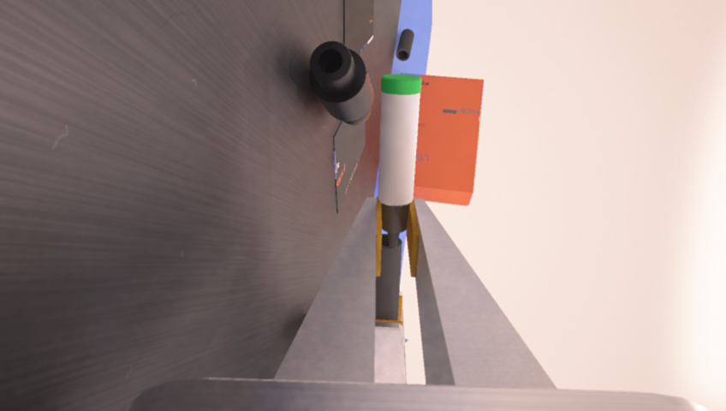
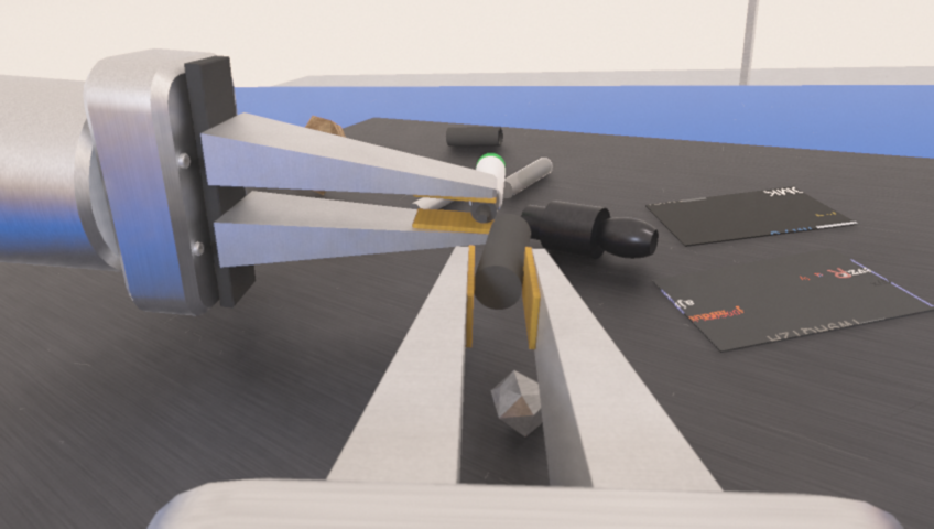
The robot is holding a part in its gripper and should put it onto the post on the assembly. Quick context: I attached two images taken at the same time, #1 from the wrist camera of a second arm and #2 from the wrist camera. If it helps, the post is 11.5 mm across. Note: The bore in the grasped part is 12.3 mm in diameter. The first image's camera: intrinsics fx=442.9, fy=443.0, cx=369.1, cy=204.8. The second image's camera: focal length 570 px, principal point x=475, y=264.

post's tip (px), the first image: x=392, y=245
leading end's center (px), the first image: x=384, y=240
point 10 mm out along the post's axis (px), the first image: x=391, y=265
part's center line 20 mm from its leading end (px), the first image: x=383, y=280
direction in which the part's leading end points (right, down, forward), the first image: [0.02, -0.94, -0.34]
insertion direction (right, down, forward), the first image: [0.02, -0.91, -0.41]
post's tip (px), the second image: x=482, y=218
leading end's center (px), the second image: x=510, y=232
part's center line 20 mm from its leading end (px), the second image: x=504, y=255
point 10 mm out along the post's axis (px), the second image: x=480, y=229
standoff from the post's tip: 3.8 mm
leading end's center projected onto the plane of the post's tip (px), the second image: x=510, y=228
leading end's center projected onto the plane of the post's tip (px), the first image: x=385, y=232
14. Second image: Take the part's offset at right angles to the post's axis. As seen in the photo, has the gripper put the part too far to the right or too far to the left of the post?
It has put it too far to the right.
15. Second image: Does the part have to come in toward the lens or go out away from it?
in
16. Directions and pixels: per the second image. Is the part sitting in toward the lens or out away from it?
out
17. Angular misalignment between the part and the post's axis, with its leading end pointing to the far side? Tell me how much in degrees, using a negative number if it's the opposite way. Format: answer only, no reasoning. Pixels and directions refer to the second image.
0
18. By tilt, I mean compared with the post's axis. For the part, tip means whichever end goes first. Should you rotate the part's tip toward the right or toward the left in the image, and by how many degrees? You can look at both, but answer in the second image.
Toward the left, 4°
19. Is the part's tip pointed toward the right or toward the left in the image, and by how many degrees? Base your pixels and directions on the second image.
Toward the right, 4°
